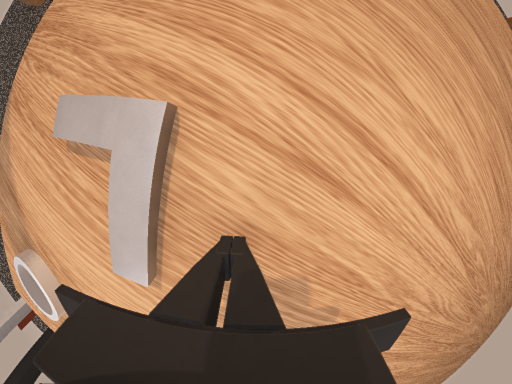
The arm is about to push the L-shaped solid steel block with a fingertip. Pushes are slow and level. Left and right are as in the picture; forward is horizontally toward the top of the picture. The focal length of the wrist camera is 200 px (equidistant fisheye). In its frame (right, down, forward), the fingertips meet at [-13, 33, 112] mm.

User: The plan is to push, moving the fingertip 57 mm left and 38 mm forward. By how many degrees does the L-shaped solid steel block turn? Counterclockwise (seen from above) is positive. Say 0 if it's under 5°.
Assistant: 0
